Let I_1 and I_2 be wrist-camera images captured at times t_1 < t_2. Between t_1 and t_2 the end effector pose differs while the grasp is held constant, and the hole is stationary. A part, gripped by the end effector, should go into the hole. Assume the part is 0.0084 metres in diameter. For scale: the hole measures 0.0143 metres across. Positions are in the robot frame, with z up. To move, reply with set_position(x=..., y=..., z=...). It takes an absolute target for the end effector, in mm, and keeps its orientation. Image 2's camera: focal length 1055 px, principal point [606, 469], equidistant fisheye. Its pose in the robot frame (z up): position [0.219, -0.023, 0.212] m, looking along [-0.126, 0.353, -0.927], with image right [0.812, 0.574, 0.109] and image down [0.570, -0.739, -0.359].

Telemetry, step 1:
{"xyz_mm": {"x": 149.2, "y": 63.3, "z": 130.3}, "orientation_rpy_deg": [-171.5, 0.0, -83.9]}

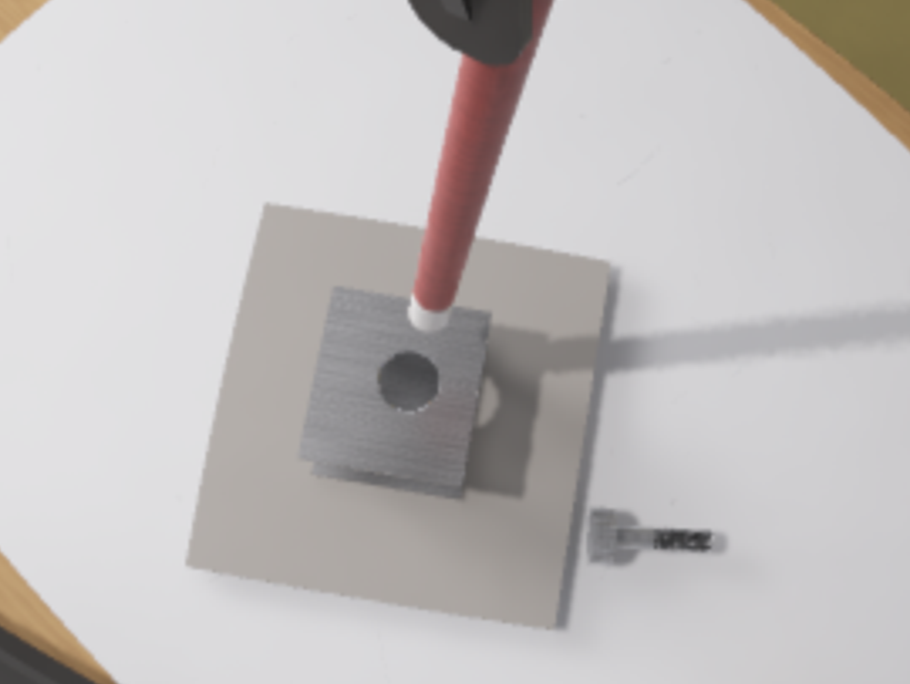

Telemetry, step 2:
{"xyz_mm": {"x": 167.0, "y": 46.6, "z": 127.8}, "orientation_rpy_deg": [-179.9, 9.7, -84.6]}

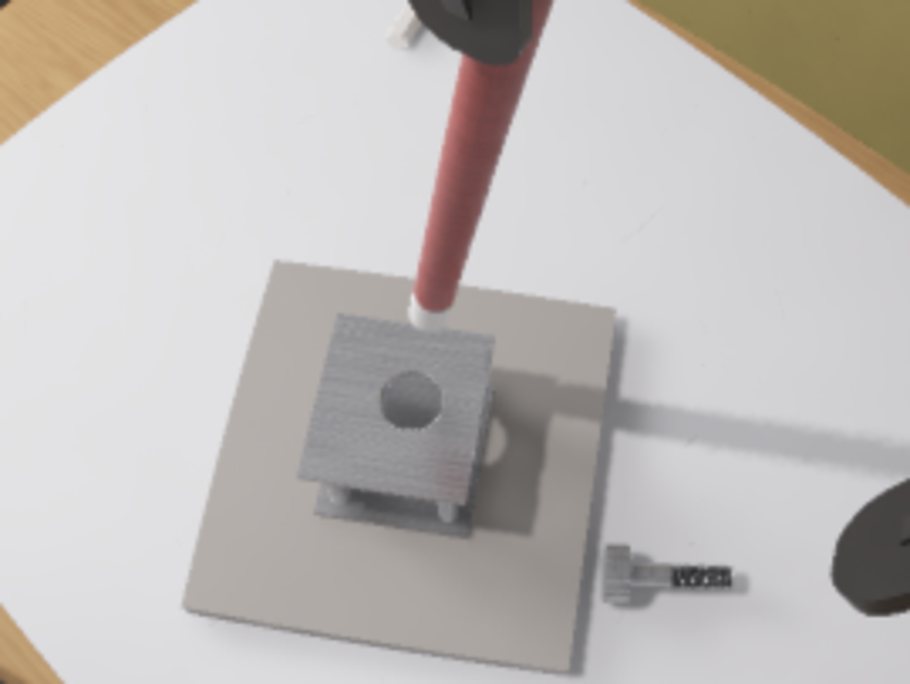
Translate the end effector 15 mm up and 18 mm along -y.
set_position(x=167.0, y=28.6, z=142.8)

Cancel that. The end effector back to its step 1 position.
set_position(x=149.2, y=63.3, z=130.3)
